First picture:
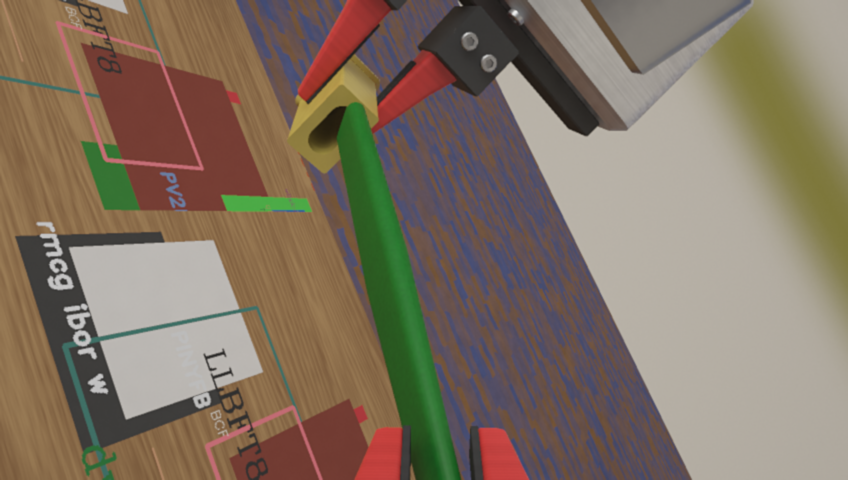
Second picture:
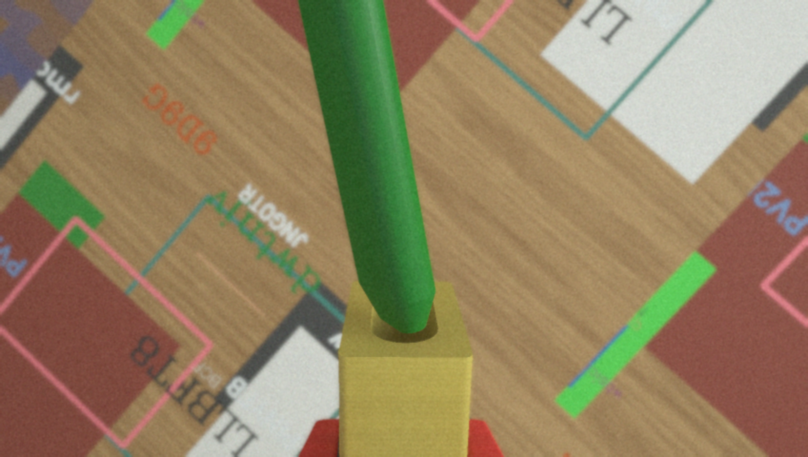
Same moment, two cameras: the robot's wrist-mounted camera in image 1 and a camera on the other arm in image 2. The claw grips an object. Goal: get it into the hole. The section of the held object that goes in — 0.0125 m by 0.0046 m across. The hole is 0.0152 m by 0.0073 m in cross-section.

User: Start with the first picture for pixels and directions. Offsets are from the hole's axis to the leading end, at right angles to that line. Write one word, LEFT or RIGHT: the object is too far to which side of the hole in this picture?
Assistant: RIGHT
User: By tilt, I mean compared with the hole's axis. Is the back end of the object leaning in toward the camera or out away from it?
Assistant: away
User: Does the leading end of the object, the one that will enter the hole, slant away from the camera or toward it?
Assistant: toward
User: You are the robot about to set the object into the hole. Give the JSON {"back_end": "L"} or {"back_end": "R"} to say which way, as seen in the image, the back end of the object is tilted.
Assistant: {"back_end": "R"}
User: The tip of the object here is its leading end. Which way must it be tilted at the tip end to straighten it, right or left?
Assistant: right
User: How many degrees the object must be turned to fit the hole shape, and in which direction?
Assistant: 26° clockwise
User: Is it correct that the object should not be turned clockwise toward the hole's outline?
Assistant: No
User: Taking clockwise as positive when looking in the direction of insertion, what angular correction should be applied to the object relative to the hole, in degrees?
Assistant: 26°
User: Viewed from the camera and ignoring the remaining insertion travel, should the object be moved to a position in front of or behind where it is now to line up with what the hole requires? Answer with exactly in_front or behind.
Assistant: behind
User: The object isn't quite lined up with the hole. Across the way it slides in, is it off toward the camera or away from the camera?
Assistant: toward
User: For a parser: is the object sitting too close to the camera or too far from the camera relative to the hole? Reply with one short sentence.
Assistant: It is too close to the camera.
